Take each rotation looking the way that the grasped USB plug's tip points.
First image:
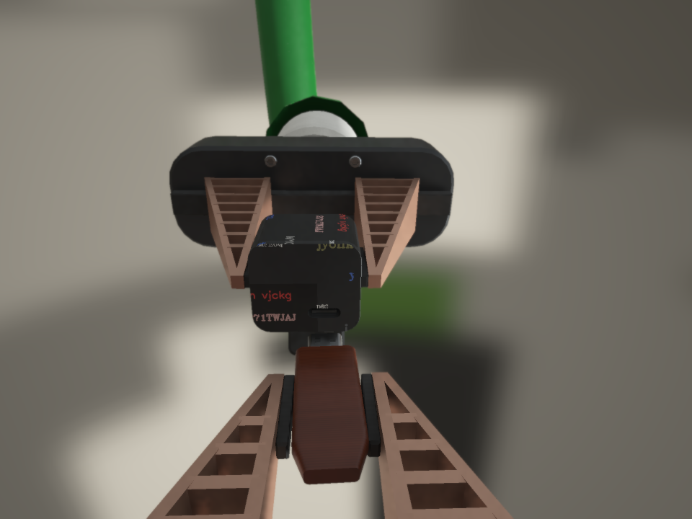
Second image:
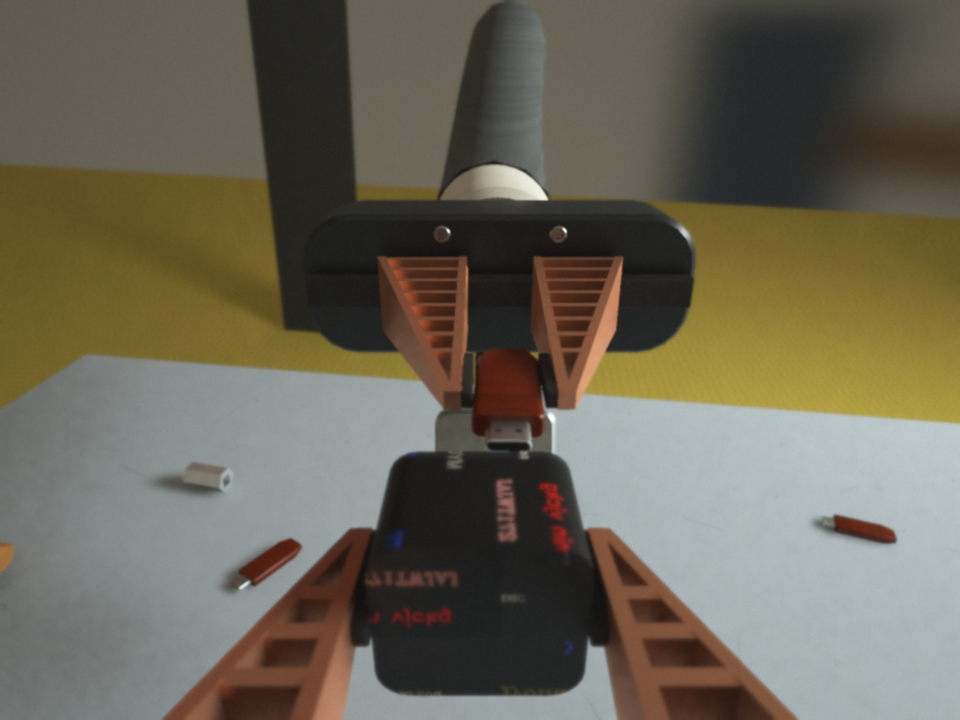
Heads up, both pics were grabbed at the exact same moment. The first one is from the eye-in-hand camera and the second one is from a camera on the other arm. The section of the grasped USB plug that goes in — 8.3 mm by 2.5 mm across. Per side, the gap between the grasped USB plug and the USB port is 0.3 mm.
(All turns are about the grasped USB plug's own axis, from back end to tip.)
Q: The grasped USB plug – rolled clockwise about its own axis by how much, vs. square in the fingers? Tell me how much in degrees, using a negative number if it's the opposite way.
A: 0
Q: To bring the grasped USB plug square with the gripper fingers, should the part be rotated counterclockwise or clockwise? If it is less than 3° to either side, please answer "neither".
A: neither
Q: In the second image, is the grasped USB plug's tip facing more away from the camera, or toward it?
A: Toward
